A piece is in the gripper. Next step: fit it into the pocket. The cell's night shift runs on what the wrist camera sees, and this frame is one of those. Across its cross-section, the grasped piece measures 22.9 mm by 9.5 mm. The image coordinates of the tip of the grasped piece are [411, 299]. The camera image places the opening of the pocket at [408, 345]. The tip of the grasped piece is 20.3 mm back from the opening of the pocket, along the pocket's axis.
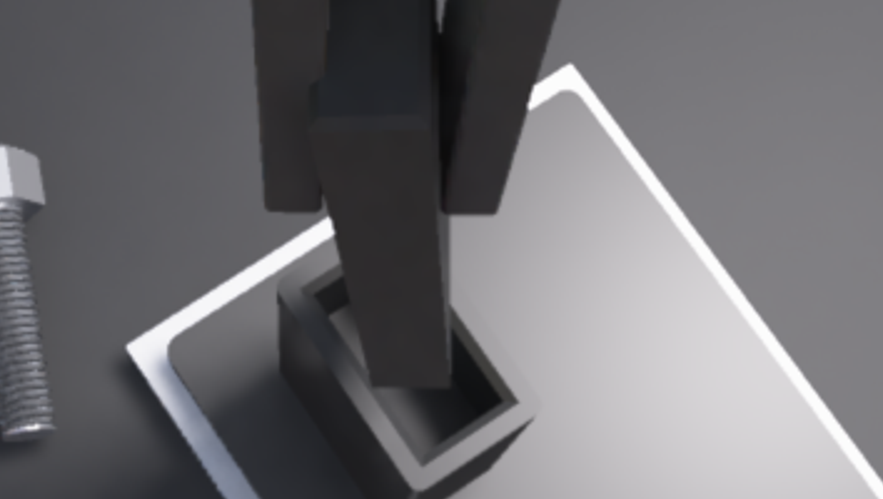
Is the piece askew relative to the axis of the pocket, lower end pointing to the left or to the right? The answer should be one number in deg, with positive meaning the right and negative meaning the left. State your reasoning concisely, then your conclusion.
Lower end at [411, 299]
50 mm back along its center line: [386, 121]
If it were straight, that would be at [453, 165]
The difference has a component of 65.0 px to the left
At about 10.82 px/mm, that's 65.0 / 10.82 = 6.0 mm
Its rear end leans asin(6.0 / 50) = 7° that way, so its lower end points to the right
Answer: 7

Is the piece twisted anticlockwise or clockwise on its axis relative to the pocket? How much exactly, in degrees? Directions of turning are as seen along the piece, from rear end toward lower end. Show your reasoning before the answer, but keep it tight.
Across its lower end, its midline runs from [380, 300] to [443, 299]
Matched to the pocket, that would run from [385, 317] to [437, 282]
So it's rolled about 35° clockwise
Answer: 35 deg clockwise

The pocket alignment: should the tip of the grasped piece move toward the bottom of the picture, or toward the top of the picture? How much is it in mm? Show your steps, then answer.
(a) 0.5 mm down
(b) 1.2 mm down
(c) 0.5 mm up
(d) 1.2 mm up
Lower end at [411, 299], pocket at [408, 345]
Gap along the axis ≈ 20.3 mm
Pushed straight in, it lands at [400, 337]
Its miss has a component of 8.3 px toward the top of the picture
Scale that way ≈ 7.21 px/mm
Offset = 8.3 / 7.21 = 1.2 mm
Answer: b

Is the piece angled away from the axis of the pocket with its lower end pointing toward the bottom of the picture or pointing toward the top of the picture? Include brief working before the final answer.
Lower end at [411, 299]
50 mm back along its center line: [386, 121]
If it were straight, that would be at [453, 165]
The difference has a component of 45.5 px toward the top of the picture
At about 10.28 px/mm, that's 45.5 / 10.28 = 4.4 mm
Its rear end leans asin(4.4 / 50) = 5° that way, so its lower end points toward the bottom of the picture
Answer: down
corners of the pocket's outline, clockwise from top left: [313, 291], [393, 240], [505, 399], [424, 453]
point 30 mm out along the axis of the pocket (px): [427, 288]
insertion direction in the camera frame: [-0.02, 0.21, 0.98]
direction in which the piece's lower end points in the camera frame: [0.10, 0.30, 0.95]
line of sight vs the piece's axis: 20 deg
